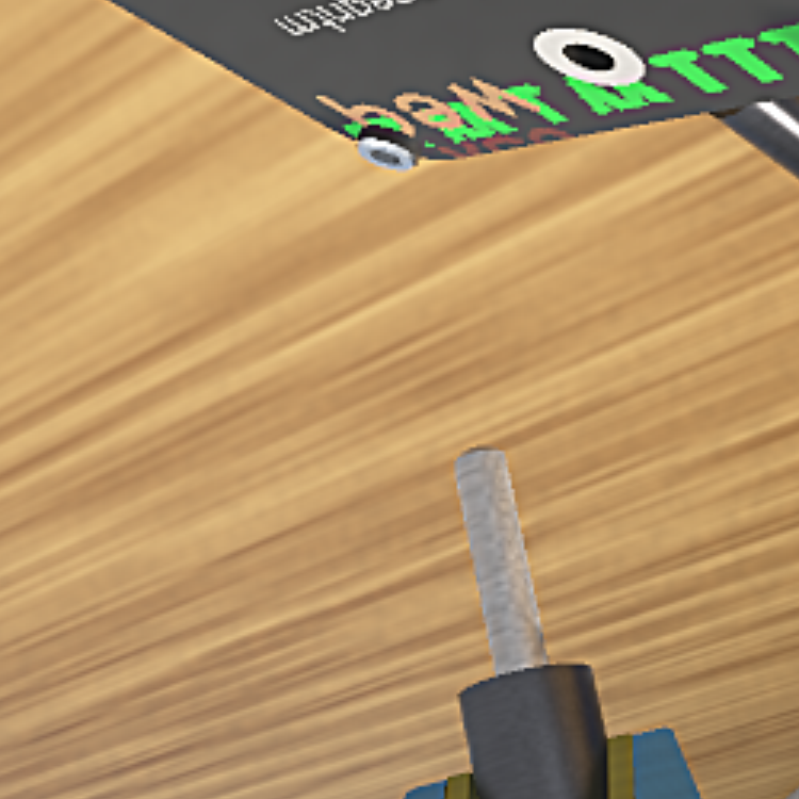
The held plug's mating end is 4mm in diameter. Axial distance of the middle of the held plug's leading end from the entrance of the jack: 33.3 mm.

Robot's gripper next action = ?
Tilt the held plug's rear end 26° left and 8° away from the camera, pivoting on its tip. Shift the held plug 1 mm towards the camera. Then push it straight in.
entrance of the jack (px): [589, 57]
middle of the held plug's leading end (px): [477, 452]
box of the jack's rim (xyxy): [562, 43, 615, 71]
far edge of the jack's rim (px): [585, 68]
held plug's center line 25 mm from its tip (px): [544, 778]
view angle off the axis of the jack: 65°
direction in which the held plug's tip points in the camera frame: [-0.20, -0.92, 0.34]
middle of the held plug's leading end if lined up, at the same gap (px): [475, 448]
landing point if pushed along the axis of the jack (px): [590, 62]
